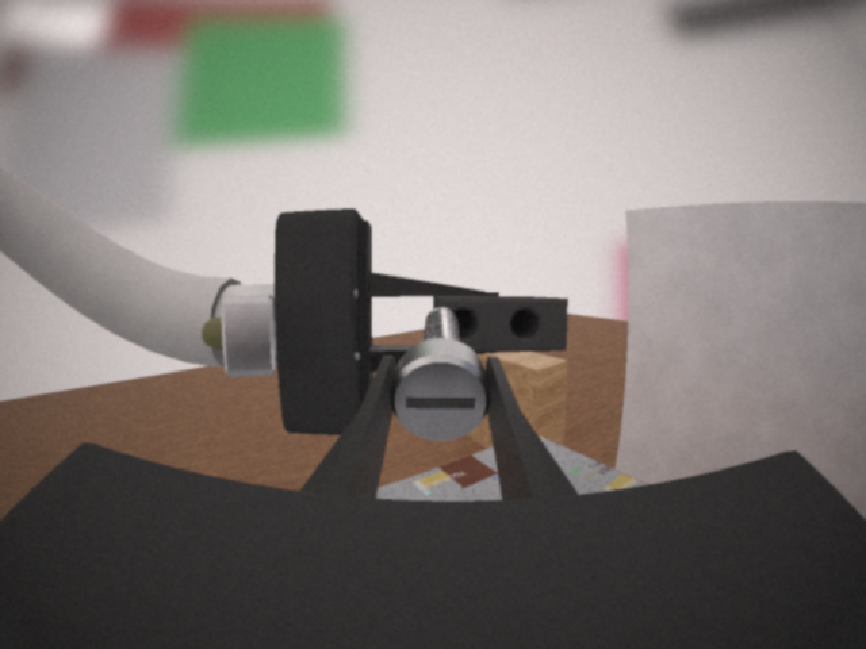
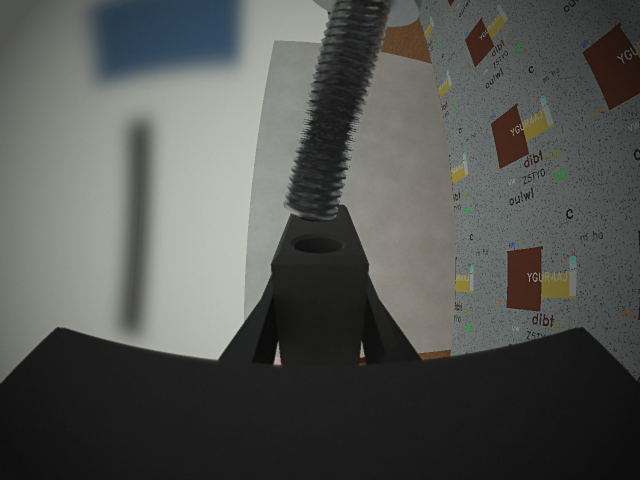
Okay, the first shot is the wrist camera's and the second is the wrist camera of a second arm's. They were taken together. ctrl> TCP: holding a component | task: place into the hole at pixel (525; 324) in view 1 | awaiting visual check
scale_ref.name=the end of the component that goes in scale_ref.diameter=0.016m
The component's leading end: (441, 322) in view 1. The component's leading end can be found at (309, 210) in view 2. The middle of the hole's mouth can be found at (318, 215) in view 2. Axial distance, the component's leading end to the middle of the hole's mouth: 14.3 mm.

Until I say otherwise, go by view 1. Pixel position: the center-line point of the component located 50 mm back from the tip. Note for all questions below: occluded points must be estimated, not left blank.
(440, 365)
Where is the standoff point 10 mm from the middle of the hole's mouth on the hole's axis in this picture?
(531, 325)
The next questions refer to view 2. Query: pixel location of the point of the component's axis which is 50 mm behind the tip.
(353, 37)
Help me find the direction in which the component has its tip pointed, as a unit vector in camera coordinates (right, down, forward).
[-0.23, 0.89, 0.39]
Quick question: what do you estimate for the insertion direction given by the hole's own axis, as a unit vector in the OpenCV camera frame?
[0.00, 0.94, 0.35]
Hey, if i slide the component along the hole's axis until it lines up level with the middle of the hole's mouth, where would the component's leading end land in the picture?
(309, 257)
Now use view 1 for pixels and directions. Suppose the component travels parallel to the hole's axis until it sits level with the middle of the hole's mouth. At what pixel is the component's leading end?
(439, 320)
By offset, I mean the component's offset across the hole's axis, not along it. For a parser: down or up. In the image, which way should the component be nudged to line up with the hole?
down
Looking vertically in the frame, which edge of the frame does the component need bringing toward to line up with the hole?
The bottom edge
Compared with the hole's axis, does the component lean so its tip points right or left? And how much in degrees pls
right, 3°
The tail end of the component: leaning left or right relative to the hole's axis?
left
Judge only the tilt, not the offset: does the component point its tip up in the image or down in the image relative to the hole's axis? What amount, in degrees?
up, 14°
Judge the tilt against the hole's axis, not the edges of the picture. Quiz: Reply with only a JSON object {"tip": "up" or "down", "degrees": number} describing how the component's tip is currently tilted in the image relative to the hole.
{"tip": "up", "degrees": 14}
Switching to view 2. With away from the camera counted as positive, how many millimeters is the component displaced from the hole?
-47.0 mm
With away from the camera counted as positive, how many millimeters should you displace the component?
47.0 mm
